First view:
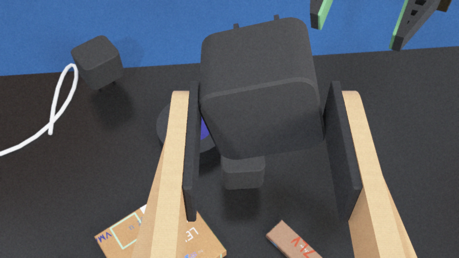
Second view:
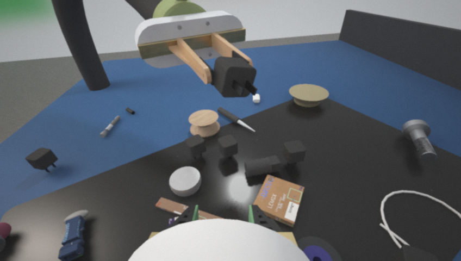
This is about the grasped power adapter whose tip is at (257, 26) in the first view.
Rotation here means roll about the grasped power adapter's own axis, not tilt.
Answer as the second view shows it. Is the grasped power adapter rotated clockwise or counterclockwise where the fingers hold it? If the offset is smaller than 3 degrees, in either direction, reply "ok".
Clockwise
